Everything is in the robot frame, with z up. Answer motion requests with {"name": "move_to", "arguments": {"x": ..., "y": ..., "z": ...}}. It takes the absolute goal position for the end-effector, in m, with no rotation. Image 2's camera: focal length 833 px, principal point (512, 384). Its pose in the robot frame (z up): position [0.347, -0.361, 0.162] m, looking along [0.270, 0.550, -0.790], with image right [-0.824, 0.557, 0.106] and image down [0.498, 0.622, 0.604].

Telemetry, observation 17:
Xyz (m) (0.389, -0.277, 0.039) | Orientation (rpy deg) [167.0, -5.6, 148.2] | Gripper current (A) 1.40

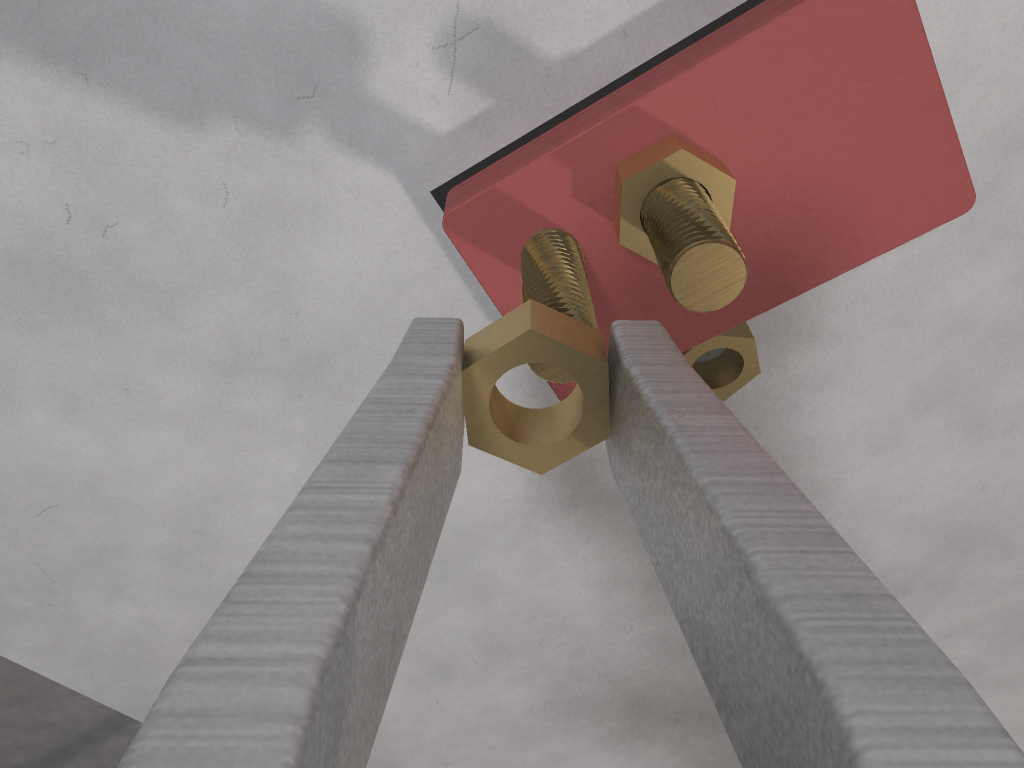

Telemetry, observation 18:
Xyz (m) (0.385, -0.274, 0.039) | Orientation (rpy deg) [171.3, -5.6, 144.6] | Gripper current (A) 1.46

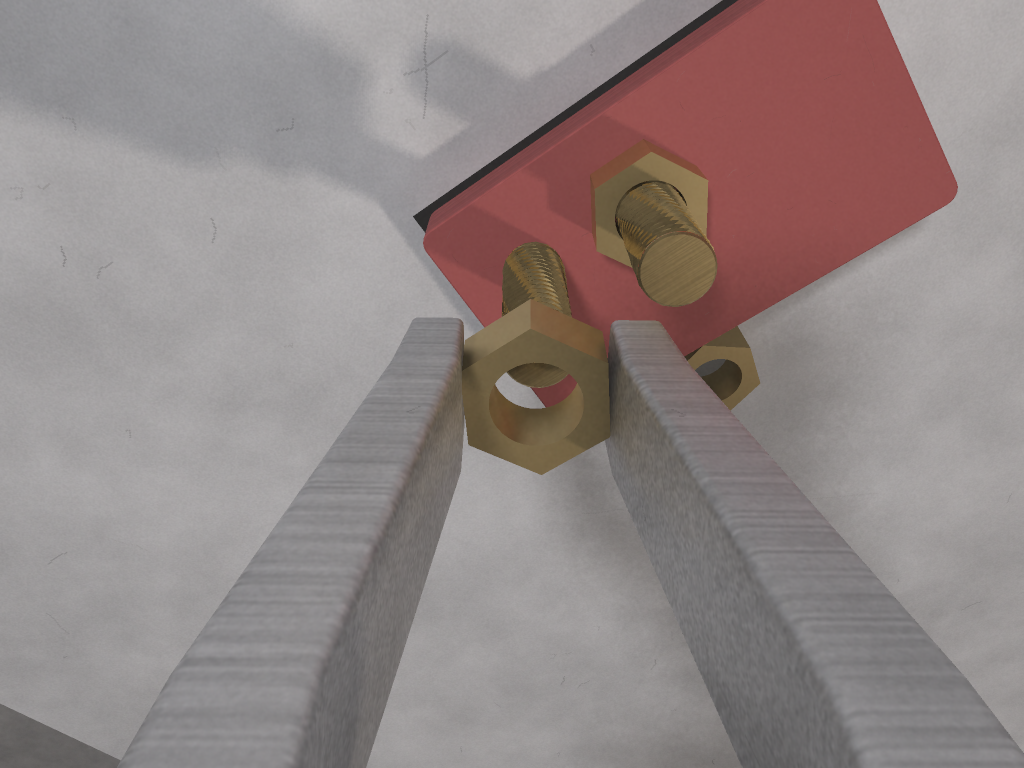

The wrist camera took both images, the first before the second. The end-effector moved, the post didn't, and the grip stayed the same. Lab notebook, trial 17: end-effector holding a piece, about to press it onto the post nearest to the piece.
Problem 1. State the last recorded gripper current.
1.46 A
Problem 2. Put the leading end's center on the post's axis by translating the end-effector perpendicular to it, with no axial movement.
{"name": "move_to", "arguments": {"x": 0.386, "y": -0.272, "z": 0.039}}
